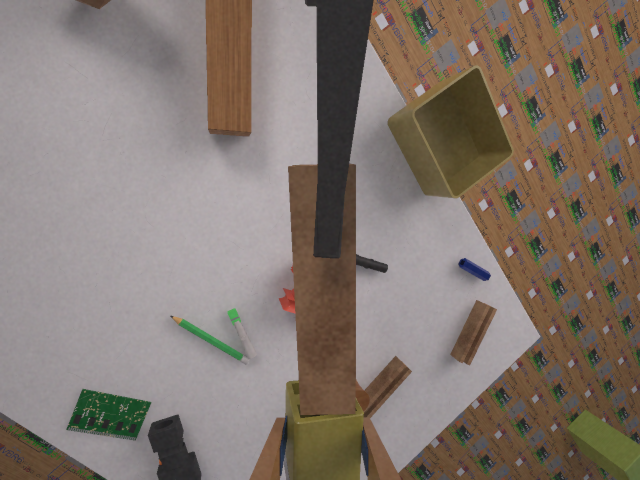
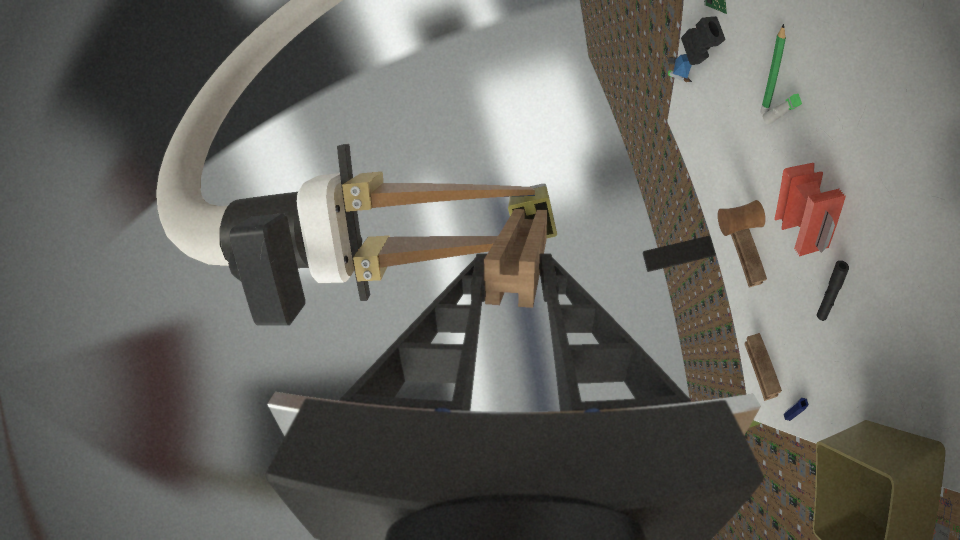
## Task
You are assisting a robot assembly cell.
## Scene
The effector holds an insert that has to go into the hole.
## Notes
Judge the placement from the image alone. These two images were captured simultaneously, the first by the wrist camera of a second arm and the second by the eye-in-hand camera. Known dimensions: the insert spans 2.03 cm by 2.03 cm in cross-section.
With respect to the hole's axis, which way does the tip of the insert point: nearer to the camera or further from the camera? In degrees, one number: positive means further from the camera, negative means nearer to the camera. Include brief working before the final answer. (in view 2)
If it were straight, the insert would be seen about 19° from end-on
It's seen about 16° from end-on
Its rear end leans 19 - 16 = 3° nearer to the camera, so its tip points further from the camera
So: +3

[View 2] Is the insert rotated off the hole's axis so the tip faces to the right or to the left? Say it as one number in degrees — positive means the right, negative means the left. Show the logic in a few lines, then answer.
Tip at (530, 225)
50 mm back along its center line: (520, 252)
If it were straight, that would be at (531, 258)
The difference has a component of 10.4 px to the left
At about 1.99 px/mm, that's 10.4 / 1.99 = 5.2 mm
Its rear end leans asin(5.2 / 50) = 6° that way, so its tip points to the right
So: +6

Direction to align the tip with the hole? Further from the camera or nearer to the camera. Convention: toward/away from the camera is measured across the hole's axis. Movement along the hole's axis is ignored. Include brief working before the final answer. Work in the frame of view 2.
View 2: tip at (530, 225), hole at (533, 221)
View 1: tip at (327, 394), hole at (322, 396)
Let g be the gap along the axis, d the offset away from view 2's camera, and s the offset to the right in view 2
s ≈ -1.7 mm
In view 2 it looks 2.3 mm out along the axis: 0.32 g + 0.95 d + 0.01 s = 2.3
In view 1 it looks 0.7 mm out along the axis: 0.83 g + 0.05 d + 0.56 s = 0.7
Solving: g = 1.9 mm, d = 1.8 mm
So: nearer

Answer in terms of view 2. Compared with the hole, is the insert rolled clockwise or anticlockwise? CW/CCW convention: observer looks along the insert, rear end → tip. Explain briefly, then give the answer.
Across its tip, its midline runs from (514, 224) to (546, 226)
Matched to the hole, that would run from (514, 228) to (546, 222)
So it's rolled about 14° clockwise
So: clockwise

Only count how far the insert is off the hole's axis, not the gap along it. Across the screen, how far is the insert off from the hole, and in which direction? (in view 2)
1.7 mm to the left

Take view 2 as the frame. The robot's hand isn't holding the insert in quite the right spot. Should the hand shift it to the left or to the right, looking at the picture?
It should shift it to the right.
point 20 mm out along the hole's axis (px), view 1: (324, 349)
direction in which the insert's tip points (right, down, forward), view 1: [0.03, 0.97, 0.25]
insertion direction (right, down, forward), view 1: [-0.03, 0.99, 0.14]
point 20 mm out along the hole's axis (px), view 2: (533, 232)
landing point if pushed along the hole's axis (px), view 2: (530, 224)
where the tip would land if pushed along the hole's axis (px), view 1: (327, 399)

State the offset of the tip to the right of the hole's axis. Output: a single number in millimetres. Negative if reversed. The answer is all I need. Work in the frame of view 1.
+2.0

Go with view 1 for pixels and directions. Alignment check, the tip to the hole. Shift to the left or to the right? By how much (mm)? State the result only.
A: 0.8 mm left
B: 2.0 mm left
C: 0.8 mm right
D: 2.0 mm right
B
